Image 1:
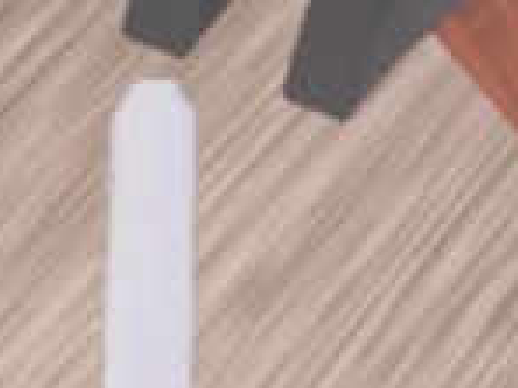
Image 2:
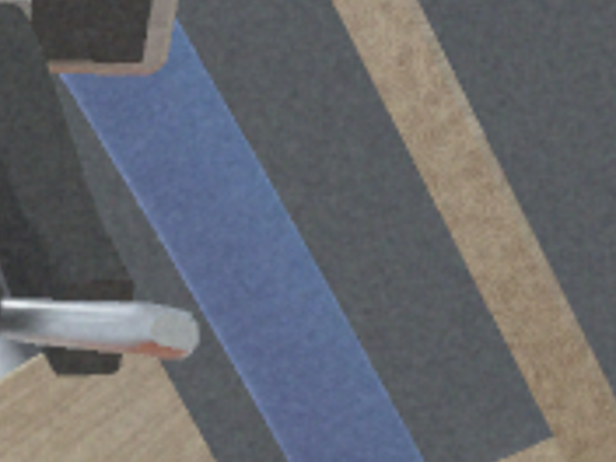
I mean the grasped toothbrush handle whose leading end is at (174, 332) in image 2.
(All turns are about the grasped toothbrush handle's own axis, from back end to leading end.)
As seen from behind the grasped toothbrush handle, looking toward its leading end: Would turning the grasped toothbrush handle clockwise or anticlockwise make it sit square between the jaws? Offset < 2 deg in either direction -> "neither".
clockwise

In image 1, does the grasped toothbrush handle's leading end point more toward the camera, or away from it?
away

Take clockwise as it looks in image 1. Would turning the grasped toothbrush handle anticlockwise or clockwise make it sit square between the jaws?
clockwise

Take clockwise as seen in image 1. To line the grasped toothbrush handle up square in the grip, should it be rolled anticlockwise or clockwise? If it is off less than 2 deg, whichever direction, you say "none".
clockwise

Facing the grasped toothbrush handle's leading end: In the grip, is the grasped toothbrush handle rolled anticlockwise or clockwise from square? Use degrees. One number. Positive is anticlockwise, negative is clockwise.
-13
